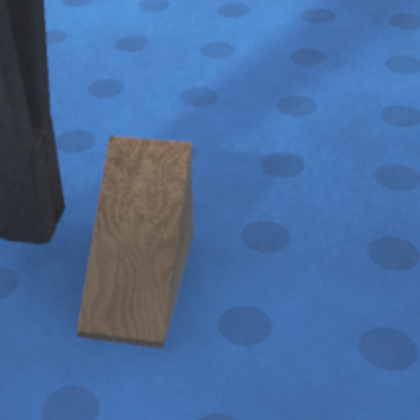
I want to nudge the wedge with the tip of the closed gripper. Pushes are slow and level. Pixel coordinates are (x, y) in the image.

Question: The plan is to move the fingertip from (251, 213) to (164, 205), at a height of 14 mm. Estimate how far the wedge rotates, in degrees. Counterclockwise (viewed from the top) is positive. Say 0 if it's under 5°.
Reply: 26

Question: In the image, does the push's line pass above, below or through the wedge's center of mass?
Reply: Above it

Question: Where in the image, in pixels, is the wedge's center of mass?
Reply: (142, 236)

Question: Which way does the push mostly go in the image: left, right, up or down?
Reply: left
